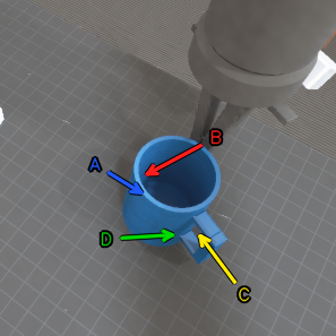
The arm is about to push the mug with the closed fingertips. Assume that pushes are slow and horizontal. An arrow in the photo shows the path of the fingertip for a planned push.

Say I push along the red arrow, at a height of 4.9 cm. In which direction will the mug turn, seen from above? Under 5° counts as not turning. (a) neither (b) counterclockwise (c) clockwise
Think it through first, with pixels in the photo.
The push goes from (200, 145) to (147, 173).
In the photo, it goes mostly left.
The center of mass is at (169, 202). Projected to the push's height, it's at (172, 196).
The push's line passes above the center of mass.
Pushing left, above the center of mass, turns it counterclockwise.
Answer: b
